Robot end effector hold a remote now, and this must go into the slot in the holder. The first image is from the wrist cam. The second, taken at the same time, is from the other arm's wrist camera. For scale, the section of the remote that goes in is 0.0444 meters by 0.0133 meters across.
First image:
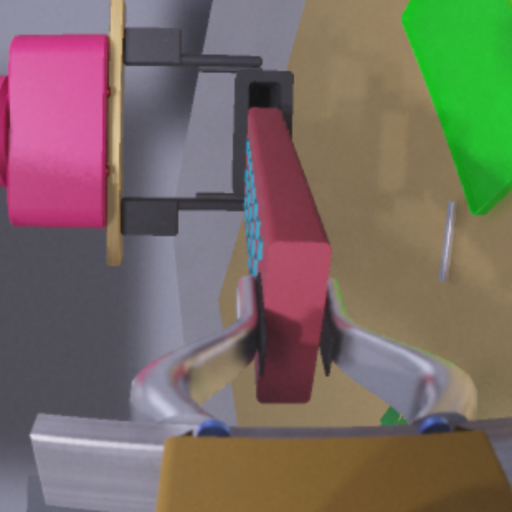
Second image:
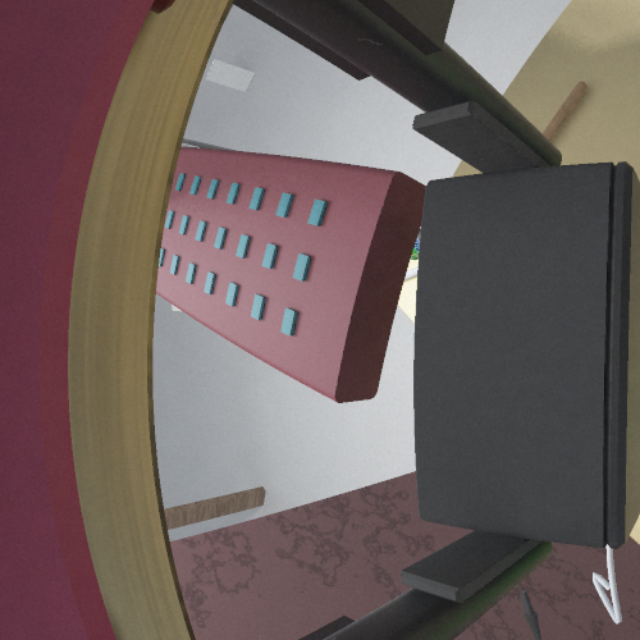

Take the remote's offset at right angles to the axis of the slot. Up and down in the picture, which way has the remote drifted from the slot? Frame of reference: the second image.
Up

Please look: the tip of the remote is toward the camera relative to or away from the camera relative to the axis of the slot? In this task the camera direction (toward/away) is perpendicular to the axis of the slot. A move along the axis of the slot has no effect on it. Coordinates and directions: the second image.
toward

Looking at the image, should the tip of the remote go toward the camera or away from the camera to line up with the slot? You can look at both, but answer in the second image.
away

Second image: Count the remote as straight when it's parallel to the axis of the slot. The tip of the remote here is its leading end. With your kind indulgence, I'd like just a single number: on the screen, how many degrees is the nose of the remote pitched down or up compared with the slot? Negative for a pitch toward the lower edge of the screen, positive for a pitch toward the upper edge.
-16°

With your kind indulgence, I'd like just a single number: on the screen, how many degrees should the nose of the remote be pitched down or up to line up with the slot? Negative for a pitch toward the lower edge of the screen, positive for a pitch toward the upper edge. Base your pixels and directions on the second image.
+16°
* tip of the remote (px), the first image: (262, 161)
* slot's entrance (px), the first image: (264, 134)
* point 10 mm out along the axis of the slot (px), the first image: (266, 134)
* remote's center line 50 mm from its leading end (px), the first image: (271, 209)
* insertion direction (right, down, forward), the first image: [0.02, -0.11, 0.99]
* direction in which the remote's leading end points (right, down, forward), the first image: [0.04, -0.37, 0.93]
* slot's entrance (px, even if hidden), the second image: (452, 351)
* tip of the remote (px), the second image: (380, 290)
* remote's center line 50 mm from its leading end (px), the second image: (246, 244)
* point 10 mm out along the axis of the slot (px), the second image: (407, 349)
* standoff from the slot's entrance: 0.016 m
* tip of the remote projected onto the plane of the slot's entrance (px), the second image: (449, 288)
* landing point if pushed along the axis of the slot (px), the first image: (259, 159)
